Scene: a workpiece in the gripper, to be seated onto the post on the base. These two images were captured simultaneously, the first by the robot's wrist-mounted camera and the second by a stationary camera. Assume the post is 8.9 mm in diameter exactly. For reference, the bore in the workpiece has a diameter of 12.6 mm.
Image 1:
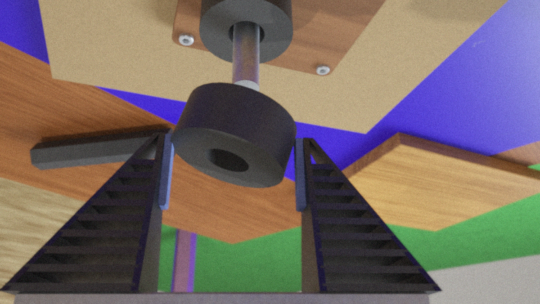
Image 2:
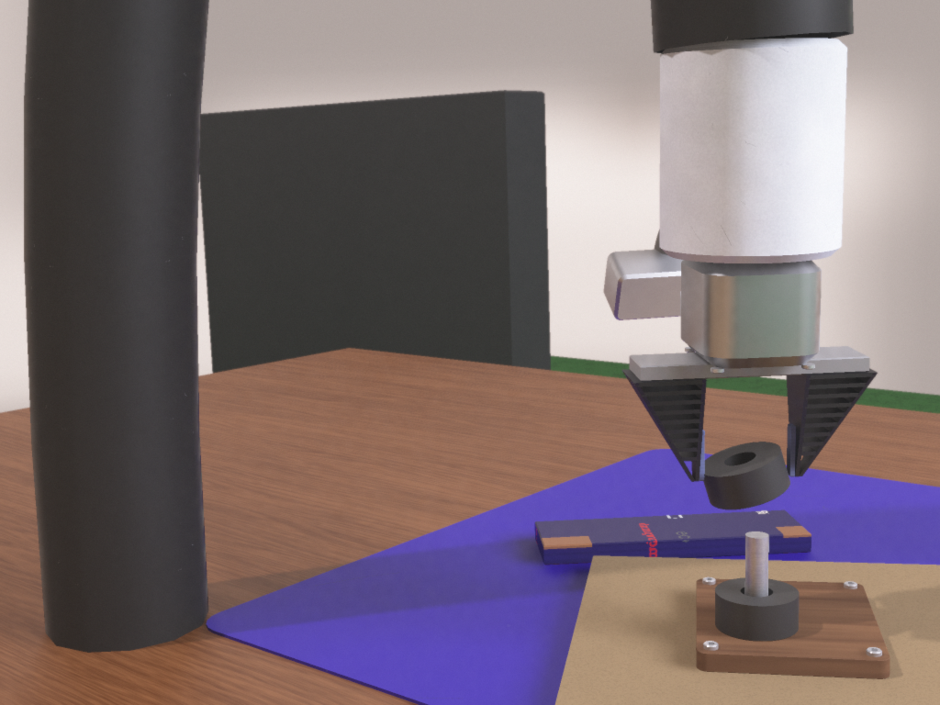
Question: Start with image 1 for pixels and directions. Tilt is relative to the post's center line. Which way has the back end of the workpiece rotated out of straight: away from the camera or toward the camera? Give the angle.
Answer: Away from the camera, 2°
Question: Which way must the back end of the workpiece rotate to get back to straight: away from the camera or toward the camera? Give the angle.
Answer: Toward the camera, 2°
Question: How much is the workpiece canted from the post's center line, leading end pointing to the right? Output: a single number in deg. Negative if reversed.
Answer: 17
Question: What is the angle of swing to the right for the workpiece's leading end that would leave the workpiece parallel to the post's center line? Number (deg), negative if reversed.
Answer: -17
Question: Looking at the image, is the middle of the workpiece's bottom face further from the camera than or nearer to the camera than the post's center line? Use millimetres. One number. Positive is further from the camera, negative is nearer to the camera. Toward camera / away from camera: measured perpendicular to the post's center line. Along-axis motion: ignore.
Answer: -7.1
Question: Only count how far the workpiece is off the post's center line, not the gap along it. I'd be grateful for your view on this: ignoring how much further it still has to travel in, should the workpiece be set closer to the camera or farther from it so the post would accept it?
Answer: farther
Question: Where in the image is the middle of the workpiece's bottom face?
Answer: (242, 117)
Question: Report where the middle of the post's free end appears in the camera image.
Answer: (245, 88)
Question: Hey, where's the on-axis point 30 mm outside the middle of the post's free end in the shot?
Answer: (244, 174)
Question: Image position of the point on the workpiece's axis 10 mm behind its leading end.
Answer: (231, 147)
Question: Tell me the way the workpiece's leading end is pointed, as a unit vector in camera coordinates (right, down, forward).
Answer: [0.28, -0.86, 0.44]
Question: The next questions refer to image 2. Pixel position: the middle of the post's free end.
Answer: (756, 534)
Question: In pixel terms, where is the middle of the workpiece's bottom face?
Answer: (749, 491)
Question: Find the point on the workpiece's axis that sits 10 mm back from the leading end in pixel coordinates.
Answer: (742, 468)
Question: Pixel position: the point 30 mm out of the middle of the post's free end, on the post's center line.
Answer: (757, 459)
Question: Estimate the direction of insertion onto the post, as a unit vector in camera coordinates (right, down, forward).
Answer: [0.03, 0.99, 0.16]
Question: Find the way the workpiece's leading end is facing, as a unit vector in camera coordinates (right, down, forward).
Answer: [0.32, 0.93, 0.21]
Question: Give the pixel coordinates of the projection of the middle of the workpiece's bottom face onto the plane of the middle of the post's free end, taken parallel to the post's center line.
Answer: (749, 529)
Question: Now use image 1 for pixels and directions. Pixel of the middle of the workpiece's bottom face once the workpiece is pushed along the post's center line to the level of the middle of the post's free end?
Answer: (243, 74)
